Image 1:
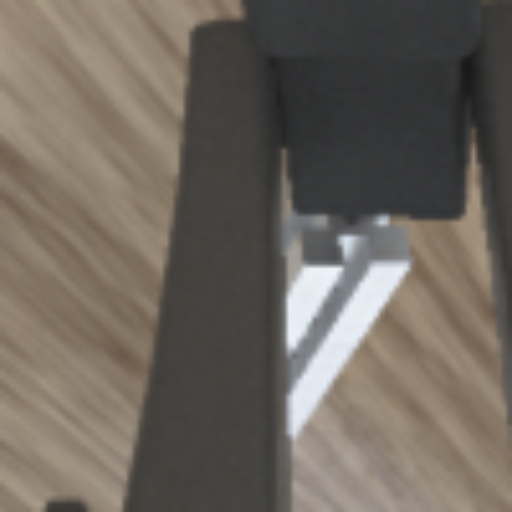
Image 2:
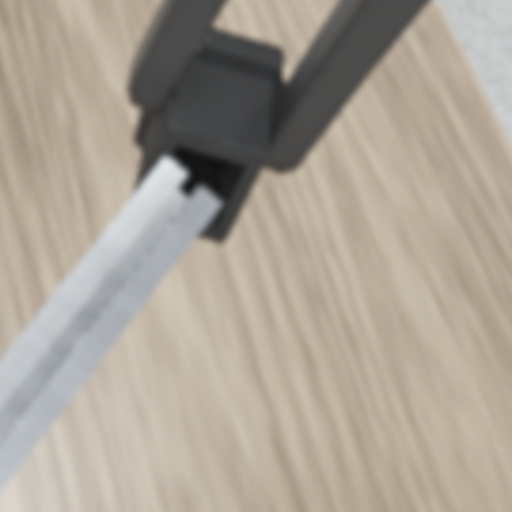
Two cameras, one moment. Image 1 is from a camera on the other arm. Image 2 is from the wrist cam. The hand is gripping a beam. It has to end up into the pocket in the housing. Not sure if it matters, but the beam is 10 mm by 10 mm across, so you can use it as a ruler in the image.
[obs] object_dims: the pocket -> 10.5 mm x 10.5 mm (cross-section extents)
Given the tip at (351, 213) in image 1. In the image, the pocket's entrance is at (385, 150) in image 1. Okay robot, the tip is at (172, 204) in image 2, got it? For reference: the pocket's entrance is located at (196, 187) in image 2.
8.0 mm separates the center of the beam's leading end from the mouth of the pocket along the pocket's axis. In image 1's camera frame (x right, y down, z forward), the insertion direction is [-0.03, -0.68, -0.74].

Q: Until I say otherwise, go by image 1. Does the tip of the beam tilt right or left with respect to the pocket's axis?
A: right
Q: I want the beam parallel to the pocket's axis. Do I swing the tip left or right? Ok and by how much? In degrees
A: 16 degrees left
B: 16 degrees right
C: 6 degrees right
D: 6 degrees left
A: A
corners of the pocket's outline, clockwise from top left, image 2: (176, 144), (248, 165), (216, 230), (147, 209)
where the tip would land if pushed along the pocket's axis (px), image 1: (345, 158)
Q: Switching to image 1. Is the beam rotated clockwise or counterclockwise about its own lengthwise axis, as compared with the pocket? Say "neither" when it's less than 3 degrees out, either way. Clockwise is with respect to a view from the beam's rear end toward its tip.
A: clockwise
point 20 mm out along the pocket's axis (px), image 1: (396, 280)
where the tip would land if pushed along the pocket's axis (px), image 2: (177, 174)
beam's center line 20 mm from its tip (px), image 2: (107, 286)
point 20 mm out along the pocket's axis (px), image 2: (187, 264)
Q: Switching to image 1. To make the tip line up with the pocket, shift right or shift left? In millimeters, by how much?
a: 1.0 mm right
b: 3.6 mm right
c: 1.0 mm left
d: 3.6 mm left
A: b
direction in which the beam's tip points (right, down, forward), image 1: [0.27, -0.50, -0.83]
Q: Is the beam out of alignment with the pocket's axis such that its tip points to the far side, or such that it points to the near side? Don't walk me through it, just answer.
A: near side
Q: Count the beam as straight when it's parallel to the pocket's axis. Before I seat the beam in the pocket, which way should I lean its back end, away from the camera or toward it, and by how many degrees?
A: Toward the camera, by 13 degrees.
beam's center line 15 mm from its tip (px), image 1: (315, 276)
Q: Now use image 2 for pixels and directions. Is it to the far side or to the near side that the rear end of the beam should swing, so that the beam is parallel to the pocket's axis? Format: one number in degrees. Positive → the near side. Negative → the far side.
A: 5
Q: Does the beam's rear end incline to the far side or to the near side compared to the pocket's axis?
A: far side
